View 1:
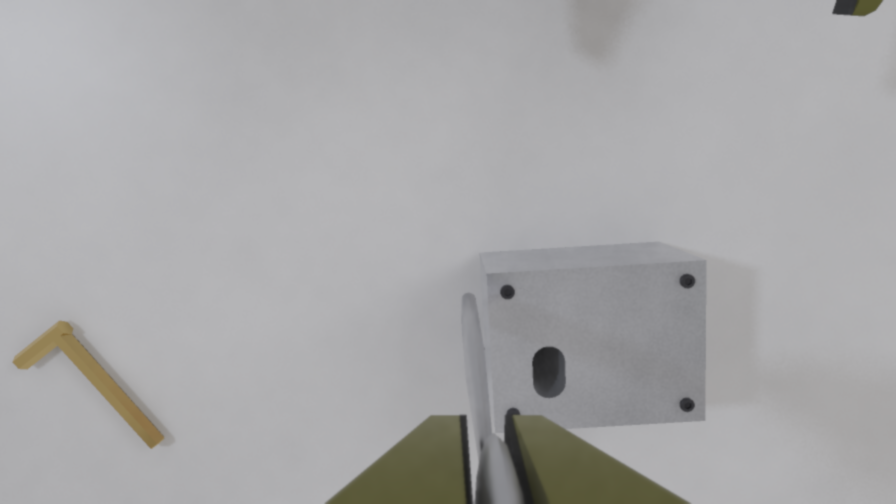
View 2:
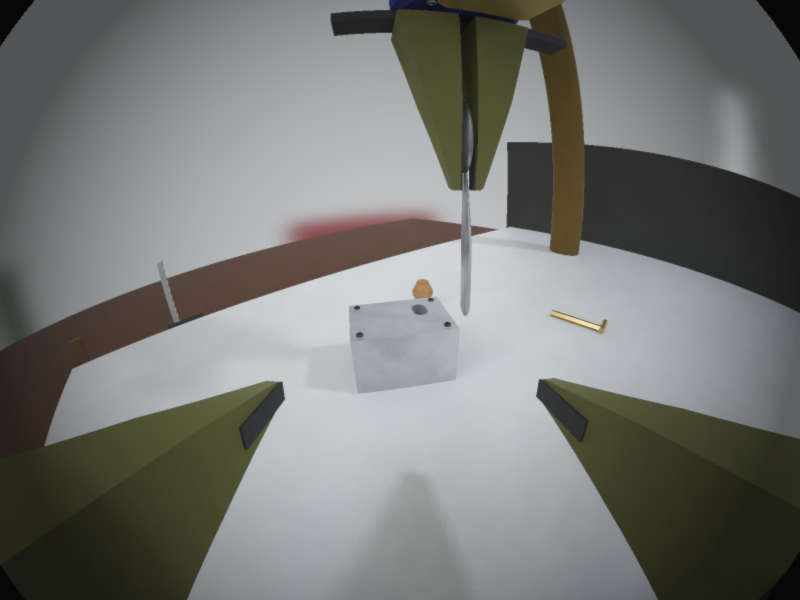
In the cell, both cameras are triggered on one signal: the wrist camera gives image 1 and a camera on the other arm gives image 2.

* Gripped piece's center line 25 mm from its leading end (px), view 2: (465, 272)
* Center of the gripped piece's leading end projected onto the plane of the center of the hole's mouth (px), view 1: (467, 302)
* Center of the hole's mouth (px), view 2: (419, 309)

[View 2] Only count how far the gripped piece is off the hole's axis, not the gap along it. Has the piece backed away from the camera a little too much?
No

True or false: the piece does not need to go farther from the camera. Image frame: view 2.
False
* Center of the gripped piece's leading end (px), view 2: (464, 313)

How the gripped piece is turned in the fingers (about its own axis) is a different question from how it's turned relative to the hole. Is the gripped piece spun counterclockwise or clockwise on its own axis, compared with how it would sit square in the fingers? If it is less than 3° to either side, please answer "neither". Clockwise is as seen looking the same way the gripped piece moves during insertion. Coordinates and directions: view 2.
neither

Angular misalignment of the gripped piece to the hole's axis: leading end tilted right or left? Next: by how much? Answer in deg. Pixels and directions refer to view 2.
Right, 1.0°
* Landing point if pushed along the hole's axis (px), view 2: (464, 320)

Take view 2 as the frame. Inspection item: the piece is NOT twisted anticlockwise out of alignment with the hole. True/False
True

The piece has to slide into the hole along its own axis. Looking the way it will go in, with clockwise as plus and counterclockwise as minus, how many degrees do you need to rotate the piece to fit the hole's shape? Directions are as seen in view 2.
-3.6°
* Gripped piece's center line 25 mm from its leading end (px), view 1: (471, 339)
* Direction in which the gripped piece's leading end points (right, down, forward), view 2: [0.06, 0.93, 0.36]
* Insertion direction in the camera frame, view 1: [0.00, -0.16, 0.99]
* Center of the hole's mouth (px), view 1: (549, 372)
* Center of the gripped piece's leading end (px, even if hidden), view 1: (467, 306)

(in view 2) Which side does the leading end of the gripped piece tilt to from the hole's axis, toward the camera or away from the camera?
Toward

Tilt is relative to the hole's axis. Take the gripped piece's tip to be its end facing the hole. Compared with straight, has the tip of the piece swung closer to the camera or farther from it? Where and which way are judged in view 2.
closer
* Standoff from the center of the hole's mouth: 4.6 mm
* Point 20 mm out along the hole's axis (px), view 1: (562, 401)
